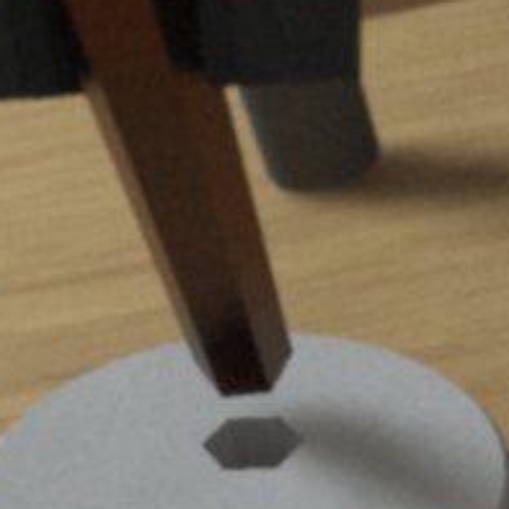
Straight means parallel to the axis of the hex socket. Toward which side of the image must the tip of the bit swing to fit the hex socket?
Left
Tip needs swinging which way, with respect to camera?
Toward the camera.
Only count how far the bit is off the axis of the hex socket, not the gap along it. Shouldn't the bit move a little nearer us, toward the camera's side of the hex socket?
Yes
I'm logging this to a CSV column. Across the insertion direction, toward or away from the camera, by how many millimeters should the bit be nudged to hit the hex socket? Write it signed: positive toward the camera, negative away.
8
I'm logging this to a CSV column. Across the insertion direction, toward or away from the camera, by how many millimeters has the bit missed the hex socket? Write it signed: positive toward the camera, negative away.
-8
